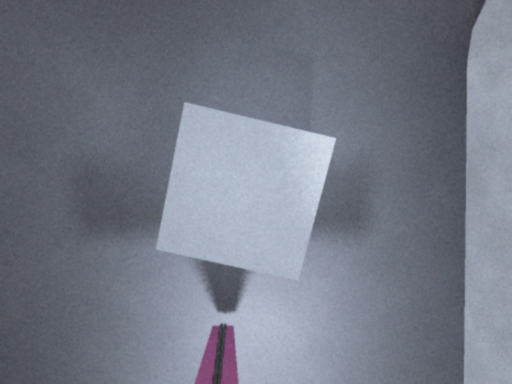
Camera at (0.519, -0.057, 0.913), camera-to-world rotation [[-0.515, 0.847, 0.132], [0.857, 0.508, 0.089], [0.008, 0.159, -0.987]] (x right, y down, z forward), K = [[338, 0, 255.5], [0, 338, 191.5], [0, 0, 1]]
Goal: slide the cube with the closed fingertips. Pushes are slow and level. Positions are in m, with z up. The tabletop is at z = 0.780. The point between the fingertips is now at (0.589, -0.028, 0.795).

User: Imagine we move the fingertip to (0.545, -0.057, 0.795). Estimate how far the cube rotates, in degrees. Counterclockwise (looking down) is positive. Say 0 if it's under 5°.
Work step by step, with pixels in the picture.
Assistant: The push goes from (224, 337) to (216, 203).
In the picture, it goes mostly up.
The center of mass is at (245, 184).
The push's line passes left of the center of mass.
Pushing up, left of the center of mass, turns it clockwise.
Answer: -18

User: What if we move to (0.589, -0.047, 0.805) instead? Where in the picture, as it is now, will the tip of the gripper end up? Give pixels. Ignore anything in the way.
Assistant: (174, 329)
